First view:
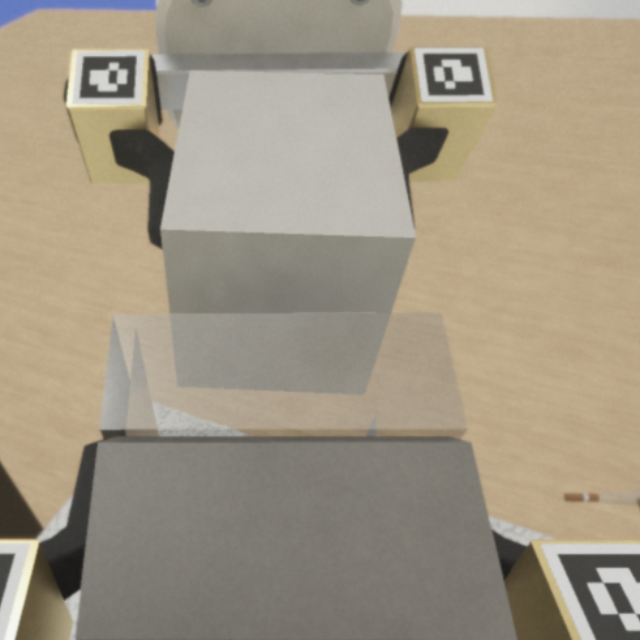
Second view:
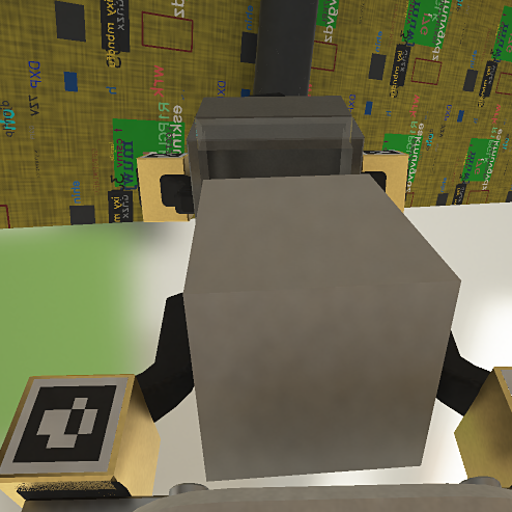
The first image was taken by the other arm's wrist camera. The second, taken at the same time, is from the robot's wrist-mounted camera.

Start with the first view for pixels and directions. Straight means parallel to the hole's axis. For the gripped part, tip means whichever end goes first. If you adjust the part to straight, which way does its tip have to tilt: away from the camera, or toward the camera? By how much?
Away from the camera, 5.4 degrees
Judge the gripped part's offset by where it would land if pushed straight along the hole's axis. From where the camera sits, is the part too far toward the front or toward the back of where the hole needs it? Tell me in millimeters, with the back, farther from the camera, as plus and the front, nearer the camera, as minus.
-1.5 mm
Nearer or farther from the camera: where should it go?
farther
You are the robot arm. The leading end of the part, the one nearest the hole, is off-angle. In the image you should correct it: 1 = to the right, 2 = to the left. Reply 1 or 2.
1
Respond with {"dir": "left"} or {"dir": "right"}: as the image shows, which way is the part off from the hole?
{"dir": "right"}
